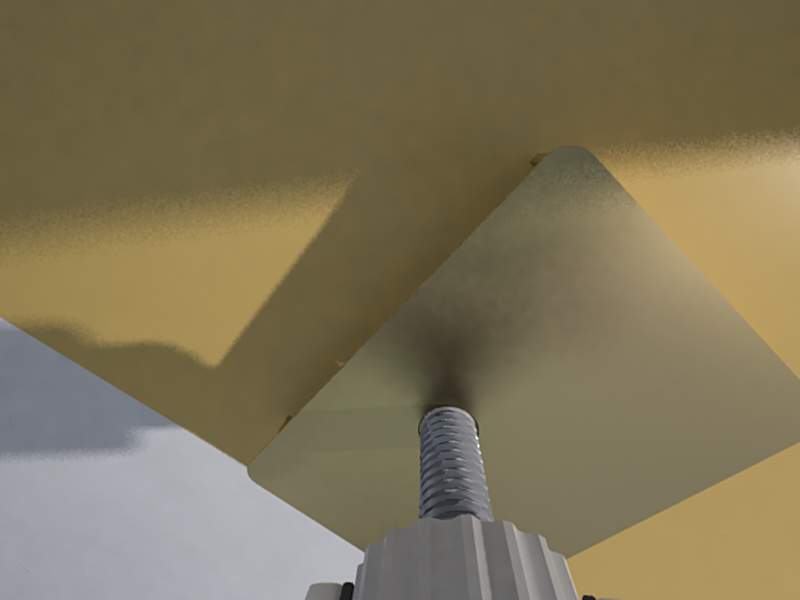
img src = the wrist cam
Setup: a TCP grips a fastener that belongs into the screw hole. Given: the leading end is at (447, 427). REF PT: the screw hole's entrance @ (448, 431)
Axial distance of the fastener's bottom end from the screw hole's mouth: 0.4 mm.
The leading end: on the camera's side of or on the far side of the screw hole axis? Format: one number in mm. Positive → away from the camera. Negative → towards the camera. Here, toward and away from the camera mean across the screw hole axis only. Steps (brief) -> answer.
Leading end at (447, 427), screw hole at (448, 431)
Gap along the axis ≈ 0.4 mm
Pushed straight in, it lands at (447, 426)
Its miss has a component of 4.9 px towards the camera
Scale that way ≈ 2.74 px/mm
Offset = 4.9 / 2.74 = 1.8 mm
So: -1.8
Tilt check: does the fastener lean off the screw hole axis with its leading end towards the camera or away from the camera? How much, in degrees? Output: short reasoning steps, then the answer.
If it were straight, the fastener would be seen about 42° from end-on
It's seen about 44° from end-on
Its rear end leans 44 - 42 = 2° away from the camera, so its leading end points towards the camera
So: 2 degrees towards
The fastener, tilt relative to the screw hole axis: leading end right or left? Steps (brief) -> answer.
Leading end at (447, 427)
30 mm back along its center line: (456, 532)
If it were straight, that would be at (452, 529)
The difference has a component of 4.4 px right
At about 4.9 px/mm, that's 4.4 / 4.9 = 0.9 mm
Its rear end leans asin(0.9 / 30) = 2° that way, so its leading end points left
So: left
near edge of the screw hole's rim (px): (447, 406)
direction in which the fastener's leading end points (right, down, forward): [0.07, -0.42, 0.91]
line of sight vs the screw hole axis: 43 degrees
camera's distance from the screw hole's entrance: 10.8 cm
